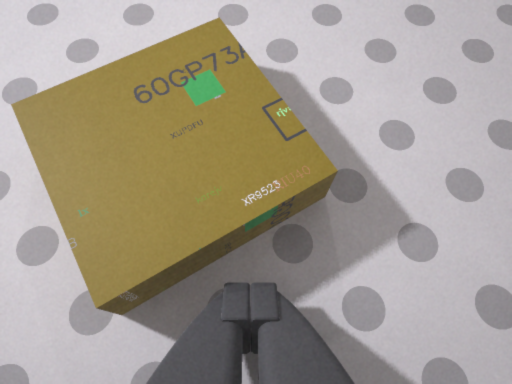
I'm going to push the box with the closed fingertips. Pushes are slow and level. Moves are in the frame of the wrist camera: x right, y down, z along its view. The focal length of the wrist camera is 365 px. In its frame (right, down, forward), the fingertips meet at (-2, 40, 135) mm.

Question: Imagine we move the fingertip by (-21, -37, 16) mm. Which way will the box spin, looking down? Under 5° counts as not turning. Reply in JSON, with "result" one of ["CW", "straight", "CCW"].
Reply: {"result": "straight"}
